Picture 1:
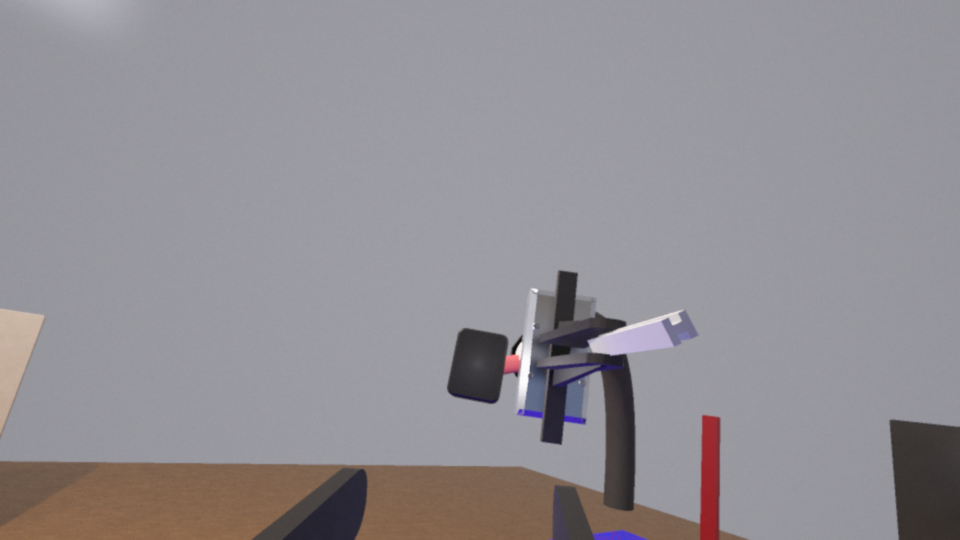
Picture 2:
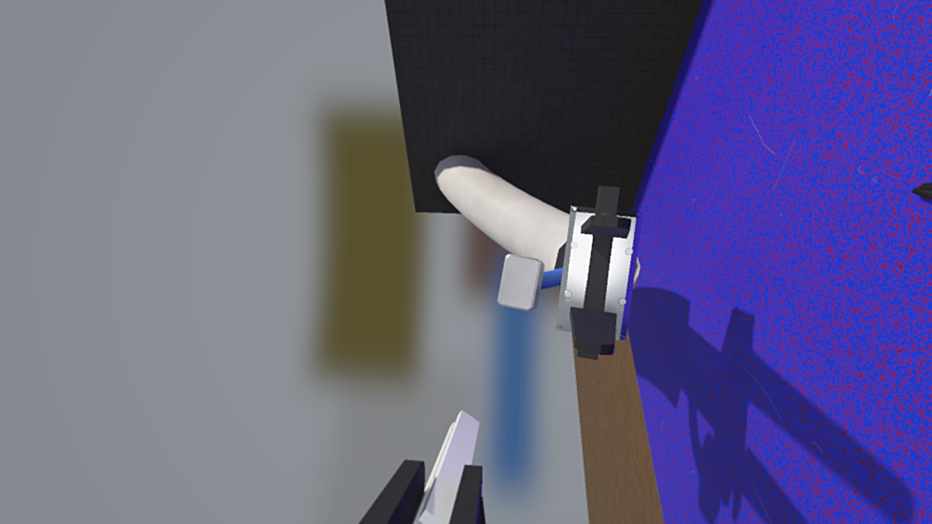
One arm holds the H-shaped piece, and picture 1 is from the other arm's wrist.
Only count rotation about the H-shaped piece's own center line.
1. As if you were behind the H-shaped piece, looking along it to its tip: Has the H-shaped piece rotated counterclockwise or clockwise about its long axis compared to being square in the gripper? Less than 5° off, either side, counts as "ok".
clockwise

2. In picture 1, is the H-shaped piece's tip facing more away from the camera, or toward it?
toward
